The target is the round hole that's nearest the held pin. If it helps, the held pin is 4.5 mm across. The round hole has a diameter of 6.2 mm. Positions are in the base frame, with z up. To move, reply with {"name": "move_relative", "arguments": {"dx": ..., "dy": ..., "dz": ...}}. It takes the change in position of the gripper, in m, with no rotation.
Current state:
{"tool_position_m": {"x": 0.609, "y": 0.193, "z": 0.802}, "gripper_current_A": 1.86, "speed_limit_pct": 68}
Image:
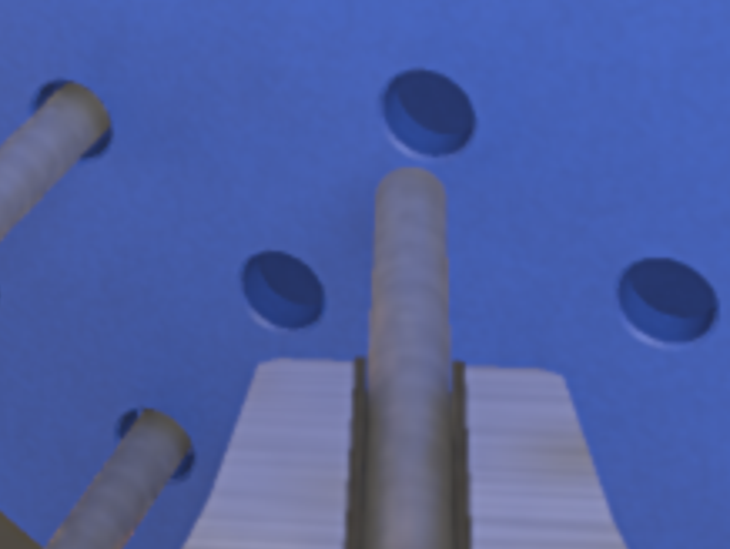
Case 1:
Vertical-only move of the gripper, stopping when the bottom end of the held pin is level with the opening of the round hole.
{"name": "move_relative", "arguments": {"dx": 0.000, "dy": 0.000, "dz": -0.005}}
